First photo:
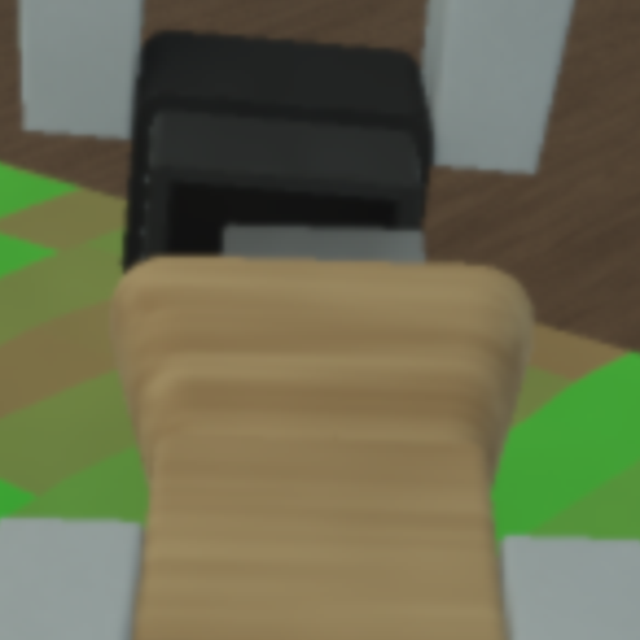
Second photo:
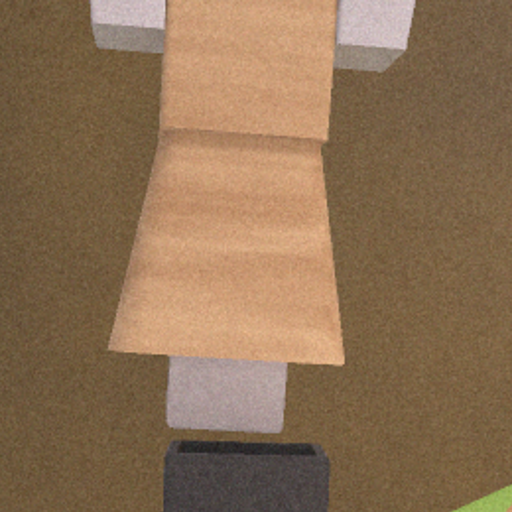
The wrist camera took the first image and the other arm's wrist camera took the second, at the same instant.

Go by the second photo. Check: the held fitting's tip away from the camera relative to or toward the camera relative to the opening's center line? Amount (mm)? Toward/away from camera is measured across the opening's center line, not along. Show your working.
The second photo: tip at (222,426), opening at (246,448)
The first photo: tip at (321,276), opening at (278,258)
Let g be the gap along the axis, d the offset away from the second photo's camera, and s the offset to the right in the second photo
s ≈ -3.1 mm
In the second photo it looks 2.6 mm out along the axis: 0.99 g + 0.13 d = 2.6
In the first photo it looks 1.5 mm out along the axis: 0.42 g + 0.9 d - 0.13 s = 1.5
Solving: g = 2.6 mm, d = 0.0 mm
Answer: 0.0 mm
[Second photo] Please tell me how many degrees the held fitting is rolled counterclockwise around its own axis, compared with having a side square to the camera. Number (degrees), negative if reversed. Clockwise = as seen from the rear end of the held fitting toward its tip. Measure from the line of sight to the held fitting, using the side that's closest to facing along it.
4
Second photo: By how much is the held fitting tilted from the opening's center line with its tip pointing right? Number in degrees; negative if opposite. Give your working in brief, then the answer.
Tip at (222,426)
50 mm back along its center line: (248,10)
If it were straight, that would be at (233,9)
The difference has a component of 15.8 px right
At about 8.39 px/mm, that's 15.8 / 8.39 = 1.9 mm
Its rear end leans asin(1.9 / 50) = 2° that way, so its tip points left
Answer: -2
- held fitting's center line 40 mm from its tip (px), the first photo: (318,565)
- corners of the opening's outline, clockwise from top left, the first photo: (174,186), (395,205), (379,328), (163,311)
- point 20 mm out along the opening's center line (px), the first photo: (283,384)
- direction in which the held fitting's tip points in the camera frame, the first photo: [0.03, -0.44, 0.90]
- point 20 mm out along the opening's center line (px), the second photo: (251,288)
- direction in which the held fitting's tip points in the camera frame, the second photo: [-0.07, 0.99, 0.15]
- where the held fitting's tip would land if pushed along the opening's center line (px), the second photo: (221,447)
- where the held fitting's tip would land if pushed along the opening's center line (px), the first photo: (320,261)
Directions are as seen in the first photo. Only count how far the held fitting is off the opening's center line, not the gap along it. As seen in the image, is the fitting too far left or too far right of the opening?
Too far right
